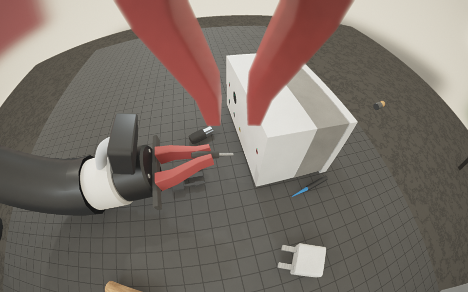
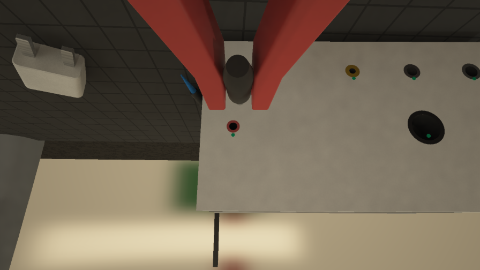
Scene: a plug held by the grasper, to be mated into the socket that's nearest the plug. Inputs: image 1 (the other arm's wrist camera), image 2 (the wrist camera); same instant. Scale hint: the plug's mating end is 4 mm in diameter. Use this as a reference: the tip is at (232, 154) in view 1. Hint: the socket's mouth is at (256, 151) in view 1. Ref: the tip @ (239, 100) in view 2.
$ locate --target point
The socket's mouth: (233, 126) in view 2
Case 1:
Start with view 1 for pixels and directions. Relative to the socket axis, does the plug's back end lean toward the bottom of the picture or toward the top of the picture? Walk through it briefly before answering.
Tip at (232, 154)
30 mm back along its center line: (207, 154)
If it were straight, that would be at (207, 159)
The difference has a component of 4.0 px toward the top of the picture
At about 0.89 px/mm, that's 4.0 / 0.89 = 4.5 mm
Its back end leans asin(4.5 / 30) = 9° that way, so its tip points toward the bottom of the picture
Answer: Up

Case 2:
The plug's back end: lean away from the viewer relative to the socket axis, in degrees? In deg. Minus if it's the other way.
-14

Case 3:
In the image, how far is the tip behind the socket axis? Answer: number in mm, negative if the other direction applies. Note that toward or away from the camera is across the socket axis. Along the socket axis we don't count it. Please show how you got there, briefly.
View 1: tip at (232, 154), socket at (256, 151)
View 2: tip at (239, 100), socket at (233, 126)
Let g be the gap along the axis, d the offset away from view 1's camera, and s the offset downward in view 1
s ≈ -1.9 mm
In view 1 it looks 27.7 mm out along the axis: 0.96 g + 0.27 d = 27.7
In view 2 it looks 3.7 mm across the axis (right is positive): 0.64 d - 0.77 s = 3.7
Solving: g = 27.9 mm, d = 3.5 mm
Answer: +3.5
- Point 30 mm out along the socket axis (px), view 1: (231, 156)
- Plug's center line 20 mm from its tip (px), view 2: (239, 91)
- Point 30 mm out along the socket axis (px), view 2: (231, 102)
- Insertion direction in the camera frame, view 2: [0.00, 0.31, 0.95]
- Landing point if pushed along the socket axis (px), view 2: (239, 123)
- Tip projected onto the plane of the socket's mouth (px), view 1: (255, 150)
